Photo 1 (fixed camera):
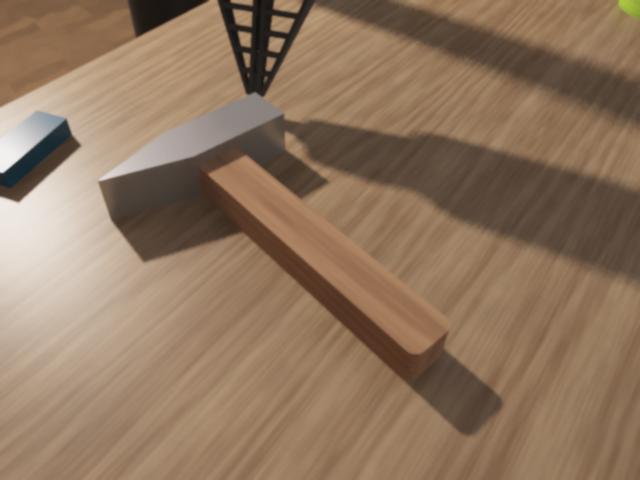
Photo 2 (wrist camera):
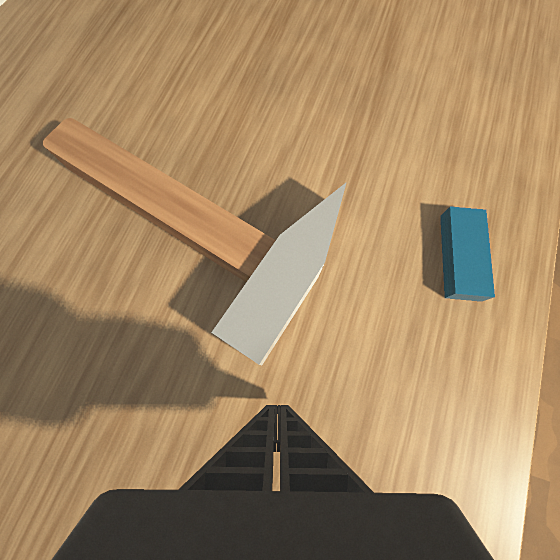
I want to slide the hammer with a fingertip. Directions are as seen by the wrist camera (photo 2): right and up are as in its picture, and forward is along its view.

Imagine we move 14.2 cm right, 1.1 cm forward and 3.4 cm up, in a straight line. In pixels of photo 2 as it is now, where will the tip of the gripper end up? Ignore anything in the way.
(528, 341)

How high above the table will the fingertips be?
1.1 cm

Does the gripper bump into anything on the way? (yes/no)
no

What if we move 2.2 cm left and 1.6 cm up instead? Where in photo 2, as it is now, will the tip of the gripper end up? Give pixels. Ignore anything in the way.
(236, 379)
